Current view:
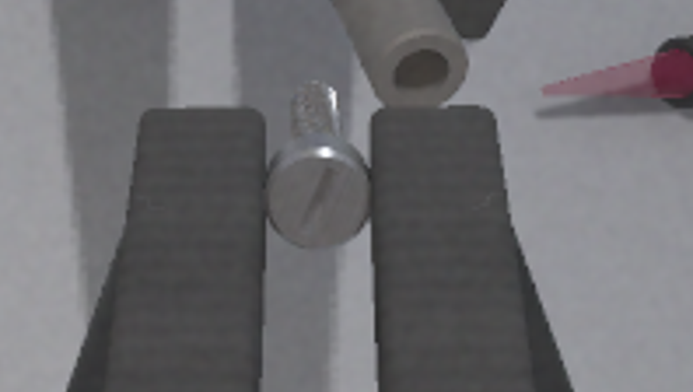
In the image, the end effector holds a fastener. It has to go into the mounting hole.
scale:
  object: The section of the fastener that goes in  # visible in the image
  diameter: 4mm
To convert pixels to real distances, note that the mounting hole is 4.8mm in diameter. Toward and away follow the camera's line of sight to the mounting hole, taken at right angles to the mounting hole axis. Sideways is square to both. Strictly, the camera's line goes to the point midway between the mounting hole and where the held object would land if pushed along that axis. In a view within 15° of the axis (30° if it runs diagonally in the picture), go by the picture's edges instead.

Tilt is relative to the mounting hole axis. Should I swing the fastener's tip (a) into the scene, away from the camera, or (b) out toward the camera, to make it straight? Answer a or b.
b
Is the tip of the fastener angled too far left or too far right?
Too far right
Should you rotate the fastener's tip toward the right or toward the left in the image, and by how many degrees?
Toward the left, 6°
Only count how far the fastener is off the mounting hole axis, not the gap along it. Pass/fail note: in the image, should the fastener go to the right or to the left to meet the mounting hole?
To the right
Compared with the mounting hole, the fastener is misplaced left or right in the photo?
Left
